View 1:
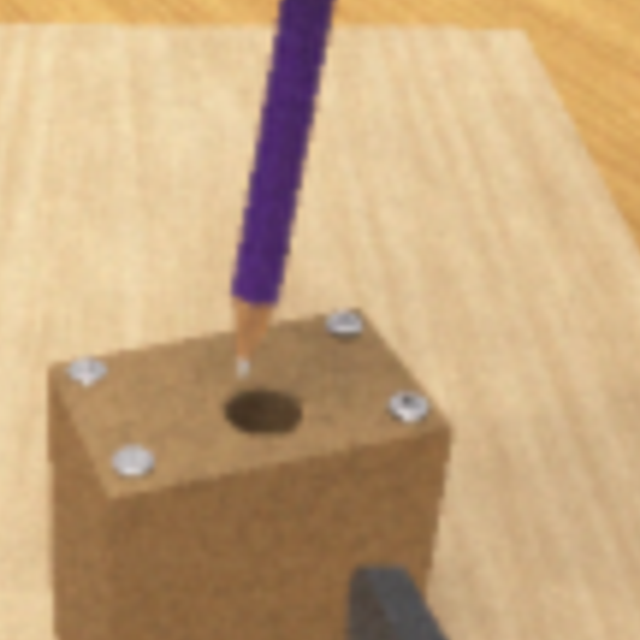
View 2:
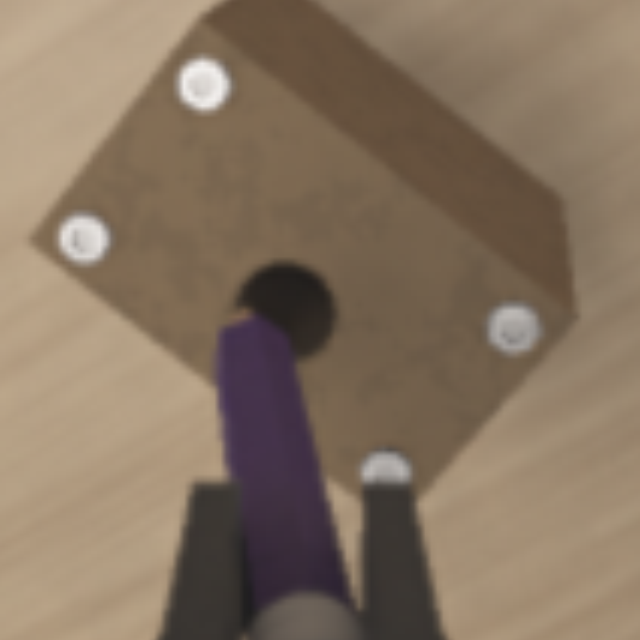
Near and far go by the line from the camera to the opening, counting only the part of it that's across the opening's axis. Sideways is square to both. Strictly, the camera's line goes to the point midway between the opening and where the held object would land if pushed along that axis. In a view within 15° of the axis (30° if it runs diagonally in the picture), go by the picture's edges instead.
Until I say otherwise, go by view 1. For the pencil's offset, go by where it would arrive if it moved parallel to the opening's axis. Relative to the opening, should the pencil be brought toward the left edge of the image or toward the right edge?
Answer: It should be brought toward the right edge.
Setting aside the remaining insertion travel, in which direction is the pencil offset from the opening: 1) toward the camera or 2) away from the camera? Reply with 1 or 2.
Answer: 1
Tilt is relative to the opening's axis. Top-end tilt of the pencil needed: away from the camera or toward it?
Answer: The top end needs tilting 10° toward the camera.
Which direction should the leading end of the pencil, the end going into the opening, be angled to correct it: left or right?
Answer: right
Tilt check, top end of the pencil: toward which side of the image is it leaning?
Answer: Right
